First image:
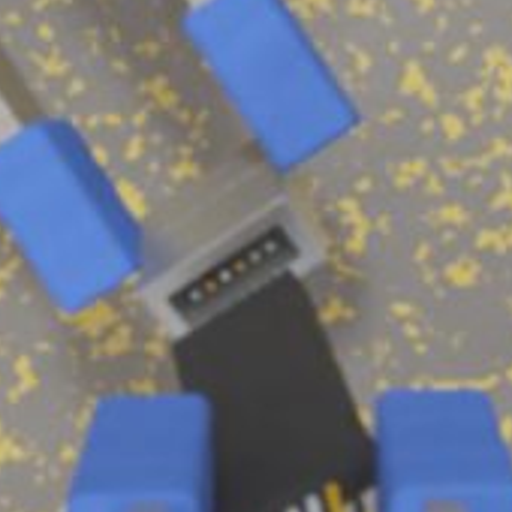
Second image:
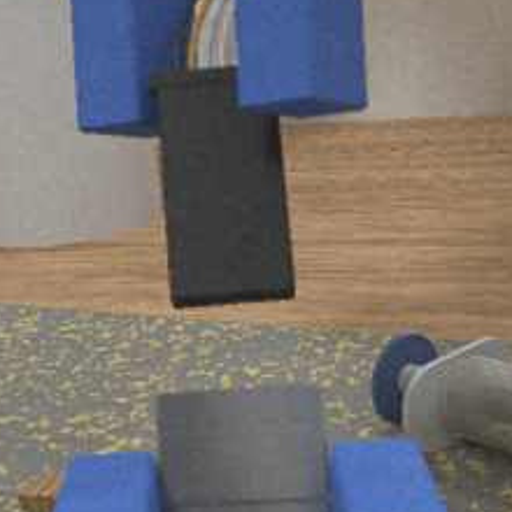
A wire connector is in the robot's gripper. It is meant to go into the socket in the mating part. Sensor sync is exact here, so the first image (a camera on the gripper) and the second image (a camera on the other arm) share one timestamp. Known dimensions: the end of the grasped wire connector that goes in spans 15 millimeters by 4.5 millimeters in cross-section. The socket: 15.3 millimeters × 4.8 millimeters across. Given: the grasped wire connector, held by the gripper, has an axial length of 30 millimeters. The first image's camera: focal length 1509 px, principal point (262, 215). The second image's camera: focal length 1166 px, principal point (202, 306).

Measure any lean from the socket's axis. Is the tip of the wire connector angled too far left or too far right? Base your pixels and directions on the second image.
Too far right

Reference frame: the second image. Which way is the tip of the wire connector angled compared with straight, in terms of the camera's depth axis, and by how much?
Toward the camera, 11.4°
